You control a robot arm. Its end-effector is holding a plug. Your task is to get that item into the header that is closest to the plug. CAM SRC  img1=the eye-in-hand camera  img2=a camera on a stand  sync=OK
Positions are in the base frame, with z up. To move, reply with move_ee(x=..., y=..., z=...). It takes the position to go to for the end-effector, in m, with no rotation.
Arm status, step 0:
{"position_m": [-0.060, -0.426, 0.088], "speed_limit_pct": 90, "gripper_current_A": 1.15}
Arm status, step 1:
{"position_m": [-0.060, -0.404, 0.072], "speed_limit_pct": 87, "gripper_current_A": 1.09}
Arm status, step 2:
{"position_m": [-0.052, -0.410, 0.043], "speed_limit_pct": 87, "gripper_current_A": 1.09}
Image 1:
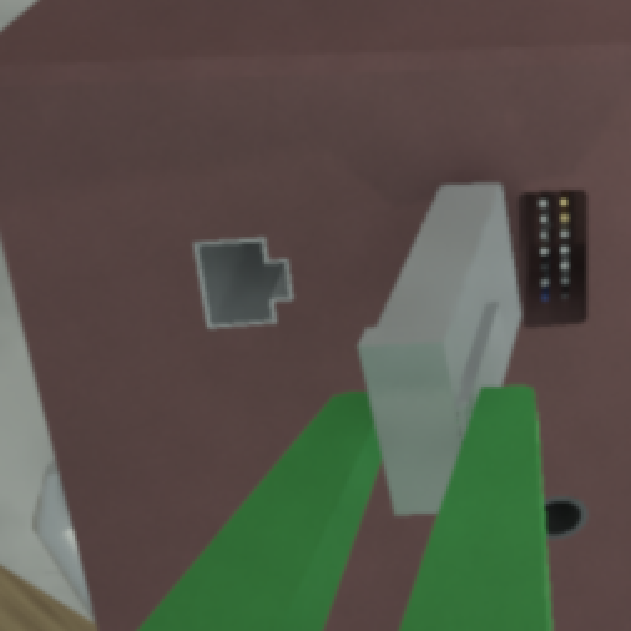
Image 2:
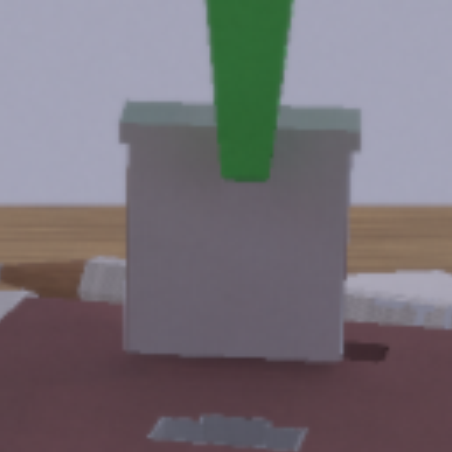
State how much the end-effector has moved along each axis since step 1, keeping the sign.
[0.008, -0.006, -0.029]

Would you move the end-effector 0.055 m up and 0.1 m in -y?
move_ee(x=-0.052, y=-0.510, z=0.098)
